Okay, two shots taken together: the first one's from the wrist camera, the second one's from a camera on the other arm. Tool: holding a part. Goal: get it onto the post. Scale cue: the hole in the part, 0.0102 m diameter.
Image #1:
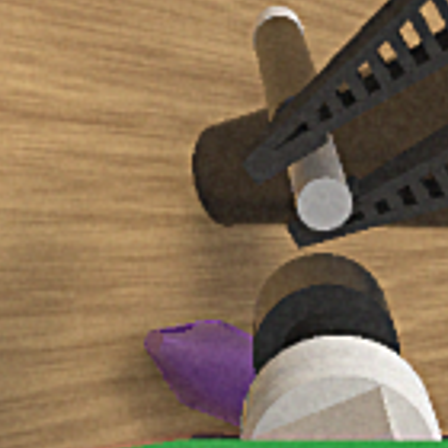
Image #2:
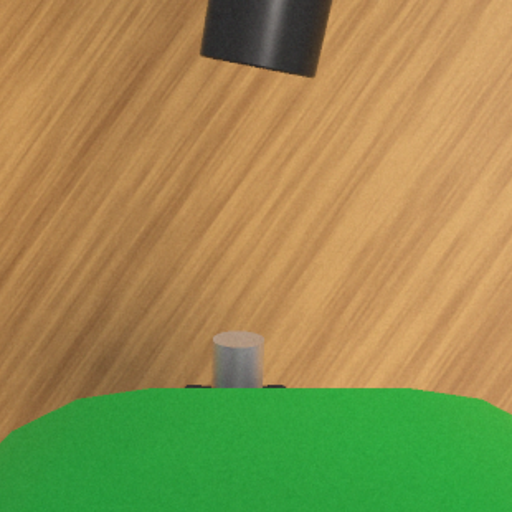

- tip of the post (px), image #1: [324, 204]
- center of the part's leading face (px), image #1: [320, 318]
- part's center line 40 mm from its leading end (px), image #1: [333, 411]
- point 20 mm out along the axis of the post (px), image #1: [337, 248]
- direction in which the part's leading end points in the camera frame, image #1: [0.01, -0.33, 0.94]
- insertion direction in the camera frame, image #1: [-0.05, -0.49, 0.87]
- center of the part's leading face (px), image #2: [257, 67]
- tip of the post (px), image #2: [238, 339]
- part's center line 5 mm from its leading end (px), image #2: [263, 33]
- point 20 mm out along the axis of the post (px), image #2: [240, 228]
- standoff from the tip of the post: 45.0 mm
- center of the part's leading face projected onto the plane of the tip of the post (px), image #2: [250, 331]
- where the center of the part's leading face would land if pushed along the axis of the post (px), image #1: [295, 206]

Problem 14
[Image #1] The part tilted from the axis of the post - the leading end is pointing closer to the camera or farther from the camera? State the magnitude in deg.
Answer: farther, 11 degrees

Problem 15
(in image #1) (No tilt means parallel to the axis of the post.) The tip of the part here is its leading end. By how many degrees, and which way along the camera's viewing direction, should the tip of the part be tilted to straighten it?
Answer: 11° toward the camera

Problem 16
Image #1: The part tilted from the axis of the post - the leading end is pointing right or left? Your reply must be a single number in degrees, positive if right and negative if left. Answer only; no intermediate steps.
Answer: +1

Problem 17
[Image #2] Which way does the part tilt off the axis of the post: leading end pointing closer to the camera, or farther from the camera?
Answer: farther
